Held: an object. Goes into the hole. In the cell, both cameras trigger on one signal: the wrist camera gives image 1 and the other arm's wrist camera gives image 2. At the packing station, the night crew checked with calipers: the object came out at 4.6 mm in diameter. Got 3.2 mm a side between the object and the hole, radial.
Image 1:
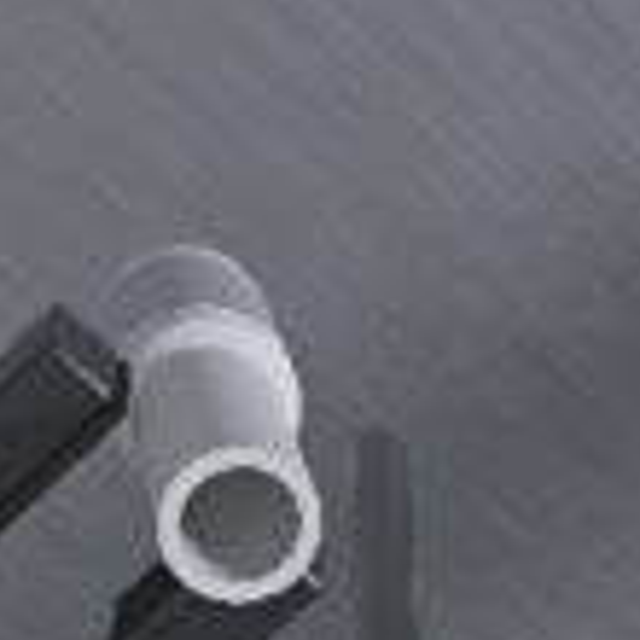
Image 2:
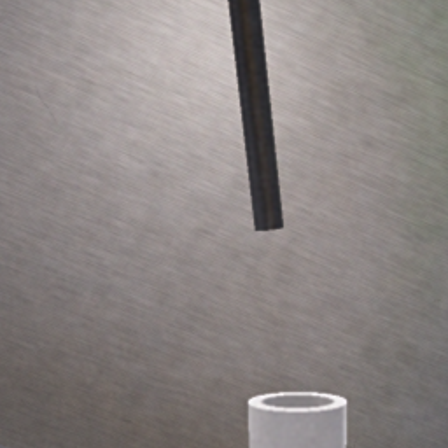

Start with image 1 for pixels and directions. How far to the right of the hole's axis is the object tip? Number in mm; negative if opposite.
+12.7
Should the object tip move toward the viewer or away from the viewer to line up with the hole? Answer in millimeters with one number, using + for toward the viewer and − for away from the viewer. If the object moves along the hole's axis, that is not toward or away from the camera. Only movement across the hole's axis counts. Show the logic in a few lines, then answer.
Image 1: tip at x=378, y=455, hole at x=240, y=524
Image 2: tip at x=269, y=229, hole at x=297, y=401
Let g be the gap along the axis, d the offset away from image 1's camera, and s the offset to the right in image 1
s ≈ 12.7 mm
In image 1 it looks -2.0 mm out along the axis: 0.35 g + 0.93 d - 0.07 s = -2.0
In image 2 it looks 26.7 mm out along the axis: 0.98 g - 0.08 d + 0.17 s = 26.7
Solving: g = 24.2 mm, d = -10.3 mm
Final answer: -10.3
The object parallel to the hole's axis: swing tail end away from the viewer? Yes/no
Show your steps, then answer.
Tip at x=378, y=455
30 mm back along its center line: x=385, y=588
If it were straight, that would be at x=443, y=592
The difference has a component of 22.6 px toward the viewer
At about 13.51 px/mm, that's 22.6 / 13.51 = 1.7 mm
Its tail end leans asin(1.7 / 30) = 3° that way, so its tip points away from the viewer
Final answer: Yes
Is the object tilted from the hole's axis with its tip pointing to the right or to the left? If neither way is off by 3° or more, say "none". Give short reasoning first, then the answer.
Tip at x=378, y=455
30 mm back along its center line: x=385, y=588
If it were straight, that would be at x=443, y=592
The difference has a component of 53.3 px to the left
At about 14.66 px/mm, that's 53.3 / 14.66 = 3.6 mm
Its tail end leans asin(3.6 / 30) = 7° that way, so its tip points to the right
Final answer: Right
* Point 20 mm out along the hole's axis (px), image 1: x=265, y=607
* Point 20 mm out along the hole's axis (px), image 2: x=297, y=259
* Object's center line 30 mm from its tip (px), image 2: x=245, y=13
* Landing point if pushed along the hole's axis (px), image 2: x=271, y=383
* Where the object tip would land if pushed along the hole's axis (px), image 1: x=336, y=367
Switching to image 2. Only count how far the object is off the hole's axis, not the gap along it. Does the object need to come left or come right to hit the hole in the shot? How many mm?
Right, 4.0 mm
